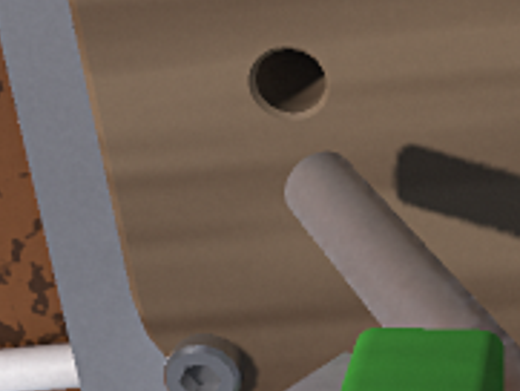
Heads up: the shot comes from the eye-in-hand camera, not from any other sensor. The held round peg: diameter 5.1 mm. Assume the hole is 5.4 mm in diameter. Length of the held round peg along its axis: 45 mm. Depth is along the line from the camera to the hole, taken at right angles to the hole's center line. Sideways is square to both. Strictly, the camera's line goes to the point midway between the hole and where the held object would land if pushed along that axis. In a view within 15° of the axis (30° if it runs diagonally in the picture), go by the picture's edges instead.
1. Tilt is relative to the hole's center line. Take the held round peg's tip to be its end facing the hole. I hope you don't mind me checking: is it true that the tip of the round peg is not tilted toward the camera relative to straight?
Yes
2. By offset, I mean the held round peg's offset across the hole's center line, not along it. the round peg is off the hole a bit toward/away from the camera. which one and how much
away, 2.1 mm
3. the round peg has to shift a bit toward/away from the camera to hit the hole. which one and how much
toward, 2.1 mm
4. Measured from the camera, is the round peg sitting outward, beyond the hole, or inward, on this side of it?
Outward
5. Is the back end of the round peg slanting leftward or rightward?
It slants rightward.
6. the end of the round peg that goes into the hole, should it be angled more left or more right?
right
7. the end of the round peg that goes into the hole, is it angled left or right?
left
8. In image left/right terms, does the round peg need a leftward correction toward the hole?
Yes
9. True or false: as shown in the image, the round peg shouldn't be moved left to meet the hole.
False
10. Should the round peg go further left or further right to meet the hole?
left
